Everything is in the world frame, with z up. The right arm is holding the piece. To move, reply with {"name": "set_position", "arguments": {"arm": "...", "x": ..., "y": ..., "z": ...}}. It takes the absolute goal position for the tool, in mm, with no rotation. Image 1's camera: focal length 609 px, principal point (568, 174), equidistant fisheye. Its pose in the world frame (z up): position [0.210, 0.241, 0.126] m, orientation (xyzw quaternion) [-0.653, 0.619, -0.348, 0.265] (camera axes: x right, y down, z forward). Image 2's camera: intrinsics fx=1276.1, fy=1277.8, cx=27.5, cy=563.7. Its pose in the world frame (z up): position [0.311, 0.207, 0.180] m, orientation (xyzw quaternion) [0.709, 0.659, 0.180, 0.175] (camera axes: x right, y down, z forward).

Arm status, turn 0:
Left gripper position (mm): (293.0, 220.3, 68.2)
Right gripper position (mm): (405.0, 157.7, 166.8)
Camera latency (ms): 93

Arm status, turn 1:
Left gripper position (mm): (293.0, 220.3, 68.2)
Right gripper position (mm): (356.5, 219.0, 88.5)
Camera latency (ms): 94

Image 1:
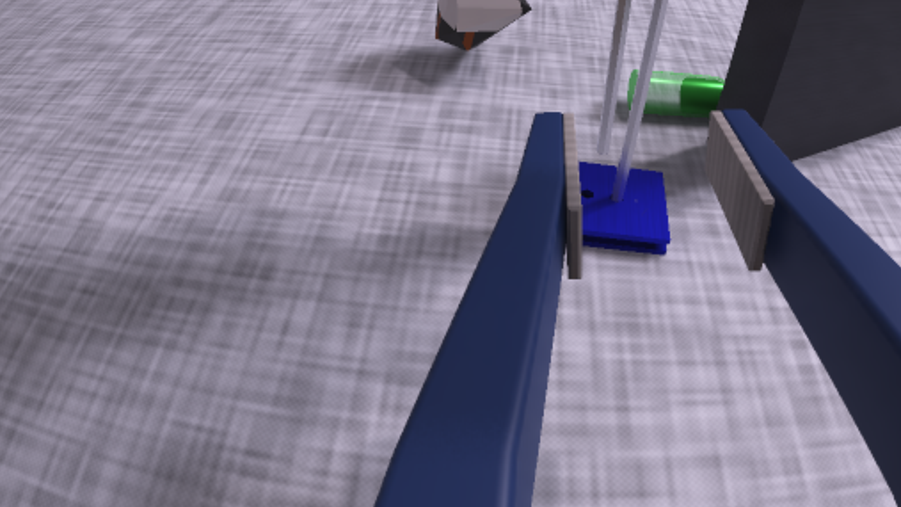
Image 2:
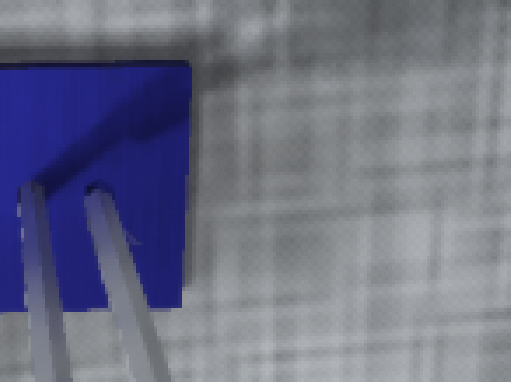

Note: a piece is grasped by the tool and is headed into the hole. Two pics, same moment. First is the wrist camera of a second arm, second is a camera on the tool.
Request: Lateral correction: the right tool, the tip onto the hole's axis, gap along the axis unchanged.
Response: {"name": "set_position", "arguments": {"arm": "right", "x": 359.9, "y": 220.5, "z": 88.5}}

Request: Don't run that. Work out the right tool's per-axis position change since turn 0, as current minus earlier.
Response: (-48.5, 61.3, -78.3)

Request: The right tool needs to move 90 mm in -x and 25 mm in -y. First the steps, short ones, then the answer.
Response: Now at (356.5, 219.0, 88.5)
Move by (-90.0, -25.0, 0.0)
x: 356.5 - 90.0 = 266.5
y: 219.0 - 25.0 = 194.0
z: 88.5 + 0.0 = 88.5
Final answer: {"name": "set_position", "arguments": {"arm": "right", "x": 266.5, "y": 194.0, "z": 88.5}}
